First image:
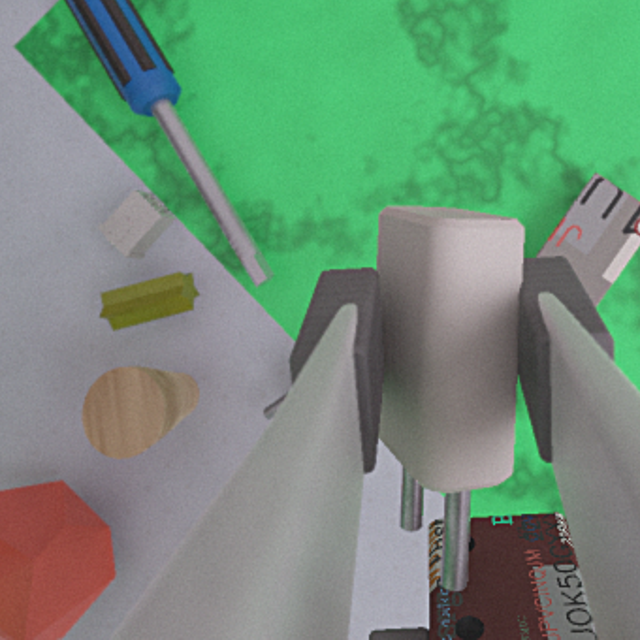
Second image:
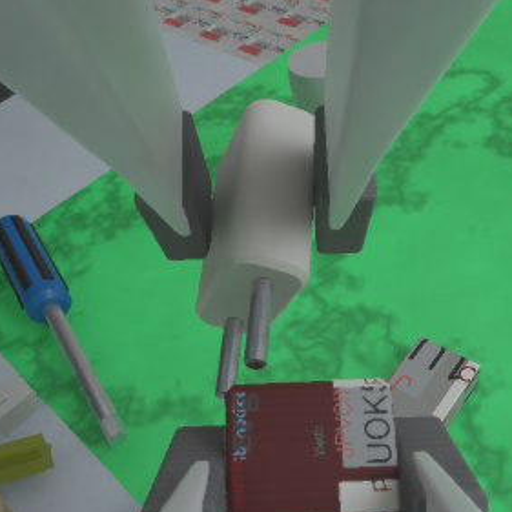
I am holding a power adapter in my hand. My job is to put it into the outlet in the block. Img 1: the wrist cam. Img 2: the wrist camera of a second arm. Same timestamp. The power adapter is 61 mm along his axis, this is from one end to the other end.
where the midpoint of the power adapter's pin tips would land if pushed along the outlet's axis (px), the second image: (239, 404)
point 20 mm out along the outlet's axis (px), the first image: (460, 480)
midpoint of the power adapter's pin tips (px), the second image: (238, 382)
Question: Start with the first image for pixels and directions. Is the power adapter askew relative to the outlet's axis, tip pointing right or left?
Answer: left
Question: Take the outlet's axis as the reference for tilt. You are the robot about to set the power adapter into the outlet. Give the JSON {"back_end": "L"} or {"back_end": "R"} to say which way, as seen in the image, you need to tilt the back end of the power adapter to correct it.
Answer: {"back_end": "L"}
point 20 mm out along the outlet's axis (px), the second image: (266, 302)
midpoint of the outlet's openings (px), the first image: (465, 582)
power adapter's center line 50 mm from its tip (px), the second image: (262, 182)
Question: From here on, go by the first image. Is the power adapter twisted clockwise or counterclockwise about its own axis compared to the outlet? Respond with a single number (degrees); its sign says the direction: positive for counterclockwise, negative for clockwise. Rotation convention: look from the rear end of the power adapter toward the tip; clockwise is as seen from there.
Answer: 23
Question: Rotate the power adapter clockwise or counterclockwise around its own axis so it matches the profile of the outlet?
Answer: clockwise
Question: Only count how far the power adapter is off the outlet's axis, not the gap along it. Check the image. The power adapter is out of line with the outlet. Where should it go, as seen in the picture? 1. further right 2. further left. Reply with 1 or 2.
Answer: 1
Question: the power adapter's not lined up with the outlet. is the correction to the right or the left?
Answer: to the right
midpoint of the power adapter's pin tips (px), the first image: (430, 554)
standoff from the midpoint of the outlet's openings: 4.4 mm
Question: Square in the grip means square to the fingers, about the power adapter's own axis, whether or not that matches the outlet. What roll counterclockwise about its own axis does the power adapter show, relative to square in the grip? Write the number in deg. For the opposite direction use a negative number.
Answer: 23
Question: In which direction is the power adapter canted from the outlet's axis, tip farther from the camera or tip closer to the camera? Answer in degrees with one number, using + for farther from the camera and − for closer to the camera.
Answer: -10
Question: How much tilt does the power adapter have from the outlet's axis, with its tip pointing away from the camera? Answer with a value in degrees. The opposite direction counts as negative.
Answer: -10
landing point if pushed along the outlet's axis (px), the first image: (432, 576)
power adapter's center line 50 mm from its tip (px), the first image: (444, 273)
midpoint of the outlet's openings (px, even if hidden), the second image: (268, 401)
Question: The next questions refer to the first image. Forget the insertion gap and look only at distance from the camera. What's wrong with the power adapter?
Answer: Too far from the camera.
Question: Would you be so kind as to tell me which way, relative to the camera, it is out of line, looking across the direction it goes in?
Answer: Away from the camera
